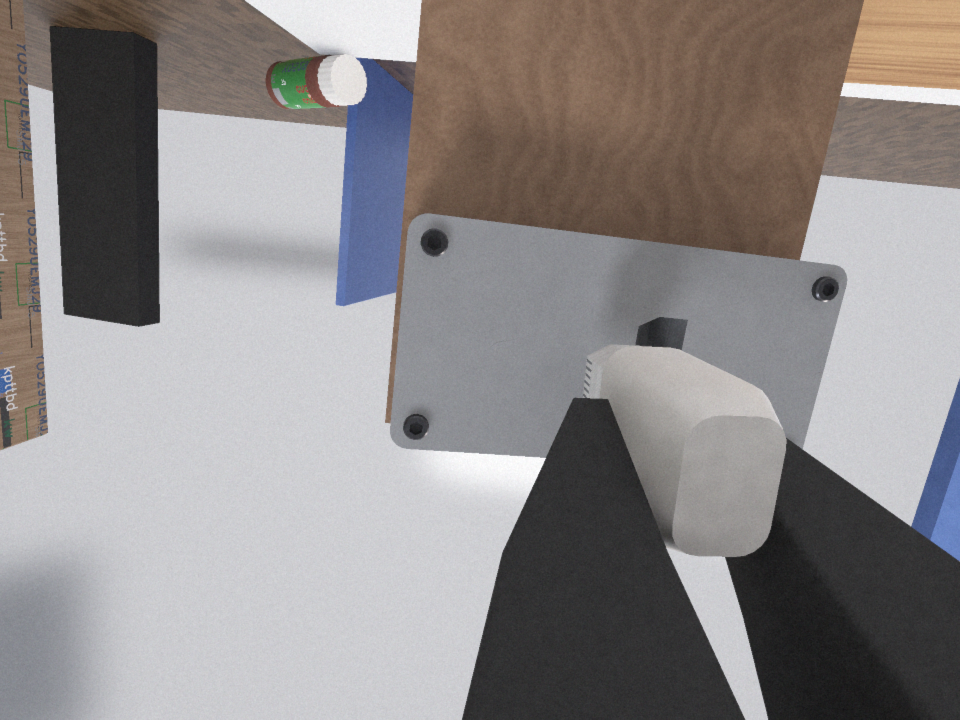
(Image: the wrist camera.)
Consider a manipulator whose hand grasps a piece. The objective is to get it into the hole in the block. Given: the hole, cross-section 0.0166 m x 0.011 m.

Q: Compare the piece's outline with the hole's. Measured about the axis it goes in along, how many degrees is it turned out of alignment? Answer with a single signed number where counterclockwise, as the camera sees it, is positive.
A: +3 degrees
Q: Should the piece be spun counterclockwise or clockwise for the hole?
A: Clockwise
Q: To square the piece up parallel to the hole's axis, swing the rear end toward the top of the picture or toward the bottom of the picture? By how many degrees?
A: Down, 1°
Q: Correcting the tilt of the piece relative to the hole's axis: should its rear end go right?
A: Yes
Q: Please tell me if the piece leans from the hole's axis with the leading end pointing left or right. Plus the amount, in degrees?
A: Right, 2°
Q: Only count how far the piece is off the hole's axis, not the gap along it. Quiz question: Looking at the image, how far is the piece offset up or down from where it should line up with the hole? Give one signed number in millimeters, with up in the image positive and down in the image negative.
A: -2.7 mm
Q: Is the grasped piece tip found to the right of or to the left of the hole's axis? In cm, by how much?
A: Left, 1.53 cm
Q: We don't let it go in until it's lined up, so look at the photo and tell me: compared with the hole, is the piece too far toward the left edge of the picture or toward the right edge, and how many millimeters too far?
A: Toward the left edge, 15.3 mm
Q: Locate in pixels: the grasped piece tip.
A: (610, 384)
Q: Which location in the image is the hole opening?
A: (657, 354)
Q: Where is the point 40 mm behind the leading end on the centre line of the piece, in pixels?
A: (705, 467)
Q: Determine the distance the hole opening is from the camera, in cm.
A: 13.0 cm
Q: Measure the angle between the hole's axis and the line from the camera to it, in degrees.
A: 28°
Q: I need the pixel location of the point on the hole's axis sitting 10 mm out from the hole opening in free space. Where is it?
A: (678, 365)
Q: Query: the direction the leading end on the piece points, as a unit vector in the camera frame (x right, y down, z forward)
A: [-0.08, -0.22, 0.97]
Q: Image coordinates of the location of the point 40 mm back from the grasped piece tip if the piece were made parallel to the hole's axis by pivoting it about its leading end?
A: (717, 472)
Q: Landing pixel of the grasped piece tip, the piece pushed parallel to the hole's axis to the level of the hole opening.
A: (589, 367)
